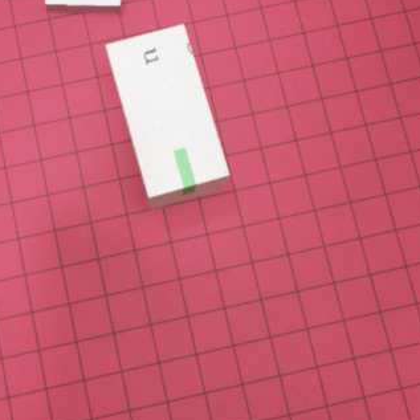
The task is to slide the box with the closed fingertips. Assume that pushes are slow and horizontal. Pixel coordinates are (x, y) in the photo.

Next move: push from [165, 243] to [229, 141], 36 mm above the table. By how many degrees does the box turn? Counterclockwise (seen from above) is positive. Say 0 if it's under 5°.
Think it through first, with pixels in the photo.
In the photo, it goes mostly up.
The center of mass is at [166, 121]. Projected to the push's height, it's at [166, 113].
The push's line passes right of the center of mass.
Pushing up, right of the center of mass, turns it counterclockwise.
Answer: 32
